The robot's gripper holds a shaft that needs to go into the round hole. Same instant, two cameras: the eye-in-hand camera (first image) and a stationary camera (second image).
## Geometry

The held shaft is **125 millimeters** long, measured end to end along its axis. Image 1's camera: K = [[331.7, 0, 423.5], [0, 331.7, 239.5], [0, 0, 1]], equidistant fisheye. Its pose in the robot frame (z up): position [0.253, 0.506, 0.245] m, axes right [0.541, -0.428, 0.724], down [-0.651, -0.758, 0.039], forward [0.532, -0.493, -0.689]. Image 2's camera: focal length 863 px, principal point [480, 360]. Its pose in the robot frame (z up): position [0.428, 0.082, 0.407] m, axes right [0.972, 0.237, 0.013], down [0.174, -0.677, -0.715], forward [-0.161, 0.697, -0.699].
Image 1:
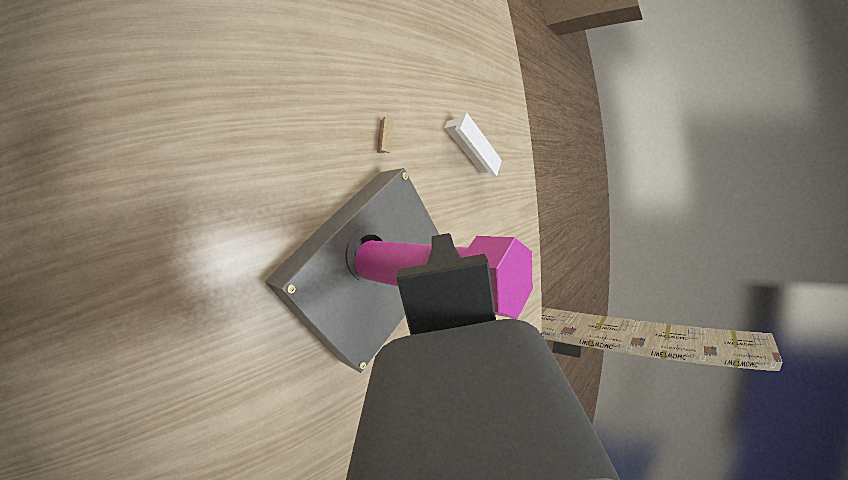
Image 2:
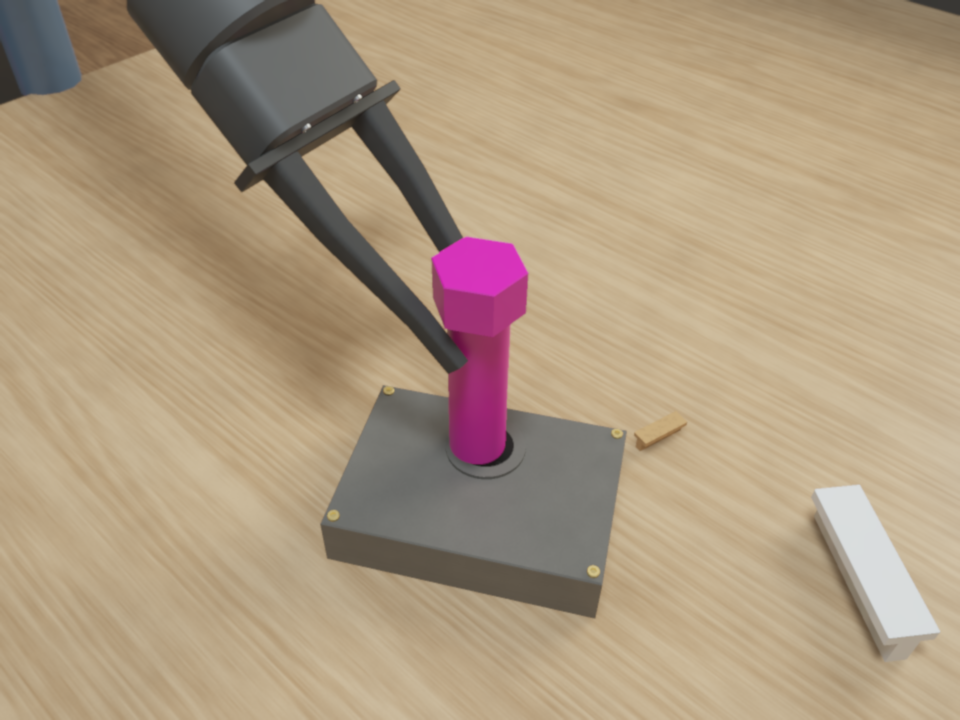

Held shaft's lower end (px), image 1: [371, 260]
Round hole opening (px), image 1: [370, 254]
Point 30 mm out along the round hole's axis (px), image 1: [396, 257]
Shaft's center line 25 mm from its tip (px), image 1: [392, 263]
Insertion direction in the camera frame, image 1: [-0.72, -0.04, 0.69]
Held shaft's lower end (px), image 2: [477, 442]
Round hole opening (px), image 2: [485, 444]
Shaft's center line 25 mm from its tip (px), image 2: [477, 412]
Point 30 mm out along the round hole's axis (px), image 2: [486, 408]
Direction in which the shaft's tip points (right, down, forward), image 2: [-0.01, 0.71, 0.70]
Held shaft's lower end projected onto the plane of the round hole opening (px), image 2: [477, 446]
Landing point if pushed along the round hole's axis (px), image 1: [368, 260]
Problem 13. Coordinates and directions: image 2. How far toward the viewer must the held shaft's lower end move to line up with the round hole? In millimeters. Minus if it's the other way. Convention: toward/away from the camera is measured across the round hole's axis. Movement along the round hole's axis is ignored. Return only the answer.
-1.1
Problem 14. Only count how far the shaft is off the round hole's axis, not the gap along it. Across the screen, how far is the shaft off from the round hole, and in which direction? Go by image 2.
4.7 mm to the left
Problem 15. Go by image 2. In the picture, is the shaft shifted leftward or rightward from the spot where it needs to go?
It's shifted leftward.
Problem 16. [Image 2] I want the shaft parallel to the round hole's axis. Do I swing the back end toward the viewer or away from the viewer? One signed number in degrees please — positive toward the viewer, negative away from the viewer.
0
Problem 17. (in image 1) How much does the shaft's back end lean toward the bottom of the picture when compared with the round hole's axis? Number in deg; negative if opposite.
0
